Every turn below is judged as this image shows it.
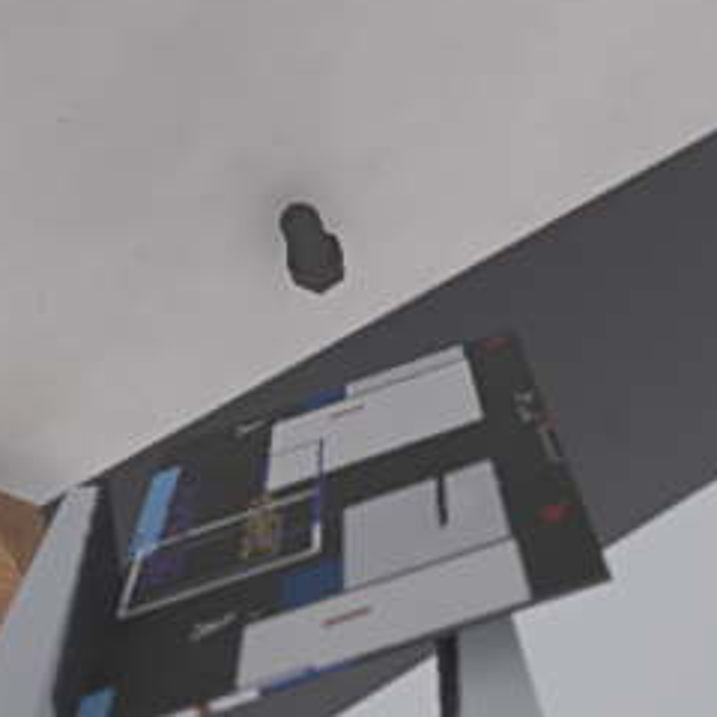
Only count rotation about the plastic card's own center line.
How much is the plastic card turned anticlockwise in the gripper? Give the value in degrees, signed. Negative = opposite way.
+20
